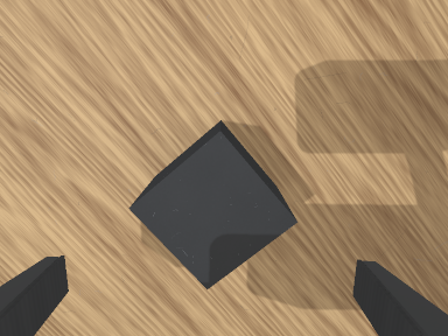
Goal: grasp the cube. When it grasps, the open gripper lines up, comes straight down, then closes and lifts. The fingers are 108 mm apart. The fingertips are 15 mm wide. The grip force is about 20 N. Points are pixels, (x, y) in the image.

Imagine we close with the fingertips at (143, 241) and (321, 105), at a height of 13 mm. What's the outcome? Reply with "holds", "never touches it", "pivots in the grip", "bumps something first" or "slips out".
holds
